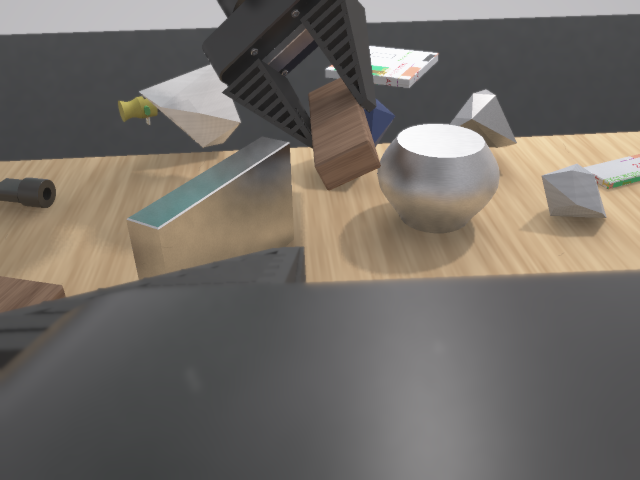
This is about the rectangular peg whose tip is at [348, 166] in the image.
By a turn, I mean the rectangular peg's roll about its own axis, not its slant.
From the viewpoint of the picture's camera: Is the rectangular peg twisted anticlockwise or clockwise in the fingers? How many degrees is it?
clockwise, 15°
